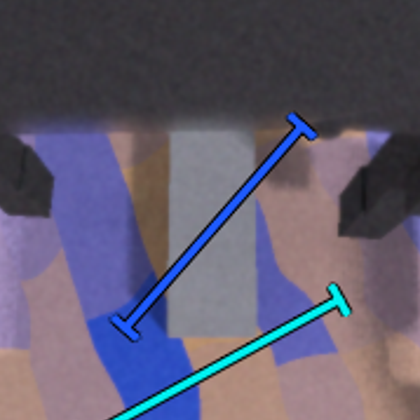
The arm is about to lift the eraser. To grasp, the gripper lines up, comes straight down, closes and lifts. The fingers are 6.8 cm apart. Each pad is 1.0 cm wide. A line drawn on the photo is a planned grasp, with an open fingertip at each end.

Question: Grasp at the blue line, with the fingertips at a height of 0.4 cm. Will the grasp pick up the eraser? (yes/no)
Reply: yes
